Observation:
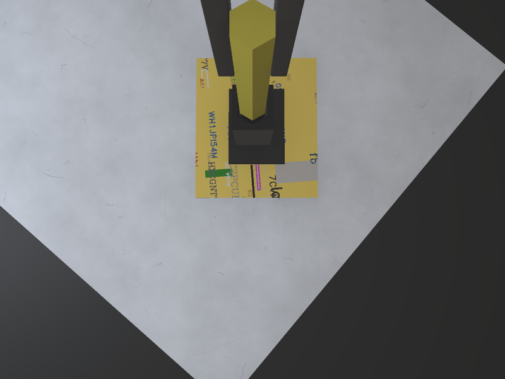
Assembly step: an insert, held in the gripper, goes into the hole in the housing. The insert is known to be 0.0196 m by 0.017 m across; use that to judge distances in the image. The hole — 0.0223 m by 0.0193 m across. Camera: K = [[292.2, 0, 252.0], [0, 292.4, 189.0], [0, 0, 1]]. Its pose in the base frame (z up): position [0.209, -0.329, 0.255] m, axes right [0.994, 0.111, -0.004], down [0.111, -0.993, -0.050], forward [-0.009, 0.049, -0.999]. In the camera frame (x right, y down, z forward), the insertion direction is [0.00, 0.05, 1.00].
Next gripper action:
It's lined up and straight, so push it straight in.

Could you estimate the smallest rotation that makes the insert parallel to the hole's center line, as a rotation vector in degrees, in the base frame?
[0, 0, 0]

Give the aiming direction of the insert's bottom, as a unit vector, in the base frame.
[0.00, 0.00, -1.00]

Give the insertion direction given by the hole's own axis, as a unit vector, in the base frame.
[0.00, 0.00, -1.00]
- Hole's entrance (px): x=252, y=107
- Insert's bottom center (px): x=252, y=106
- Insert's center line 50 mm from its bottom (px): x=252, y=73
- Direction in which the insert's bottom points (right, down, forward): [0.00, 0.05, 1.00]
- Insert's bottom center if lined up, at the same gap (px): x=252, y=106
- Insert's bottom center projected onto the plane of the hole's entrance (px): x=252, y=107
